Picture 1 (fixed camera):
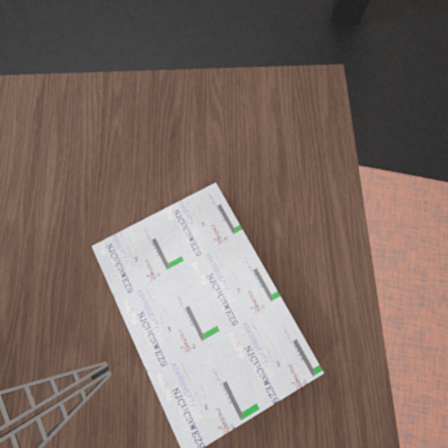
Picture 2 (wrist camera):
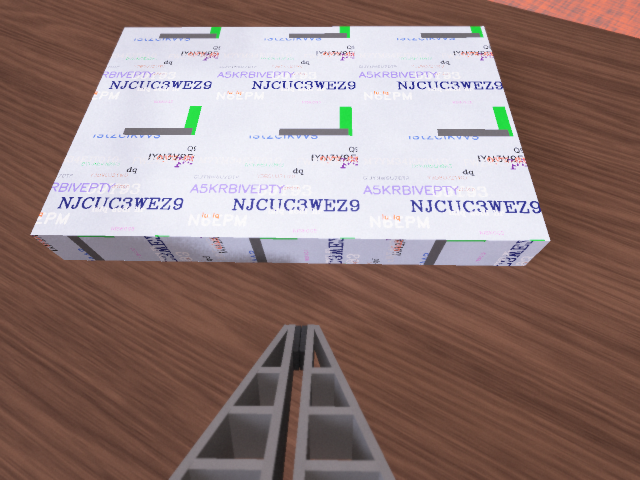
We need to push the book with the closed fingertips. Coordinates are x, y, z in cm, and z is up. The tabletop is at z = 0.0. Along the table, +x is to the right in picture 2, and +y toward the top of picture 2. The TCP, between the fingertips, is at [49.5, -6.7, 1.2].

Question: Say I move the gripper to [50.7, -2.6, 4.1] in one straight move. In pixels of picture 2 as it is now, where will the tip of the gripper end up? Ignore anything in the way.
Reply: [330, 202]

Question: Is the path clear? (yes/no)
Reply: yes
